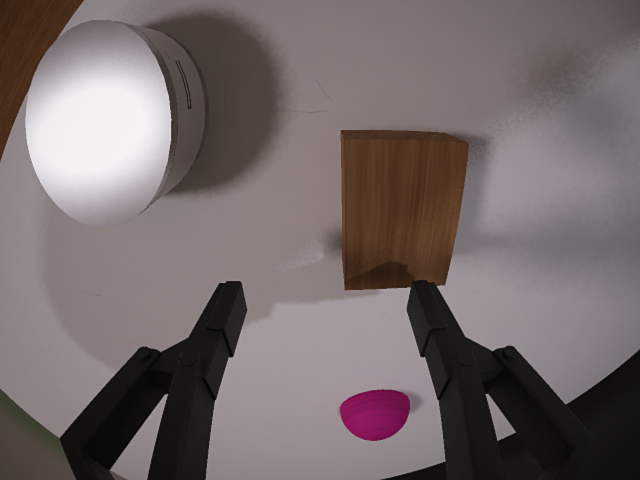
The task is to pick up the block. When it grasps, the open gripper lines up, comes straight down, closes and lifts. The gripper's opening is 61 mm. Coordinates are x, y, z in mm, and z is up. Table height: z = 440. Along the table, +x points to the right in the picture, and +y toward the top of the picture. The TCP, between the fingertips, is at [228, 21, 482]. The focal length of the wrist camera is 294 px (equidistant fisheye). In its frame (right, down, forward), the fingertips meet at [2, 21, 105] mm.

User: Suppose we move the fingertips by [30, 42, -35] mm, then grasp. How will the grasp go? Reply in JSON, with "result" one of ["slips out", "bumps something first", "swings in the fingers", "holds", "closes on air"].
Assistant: {"result": "holds"}

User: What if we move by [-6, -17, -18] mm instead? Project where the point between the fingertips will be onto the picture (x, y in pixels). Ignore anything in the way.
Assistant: [312, 299]

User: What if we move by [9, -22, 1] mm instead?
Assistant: [347, 338]

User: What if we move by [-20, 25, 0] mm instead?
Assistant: [264, 236]

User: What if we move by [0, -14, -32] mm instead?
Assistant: [326, 276]
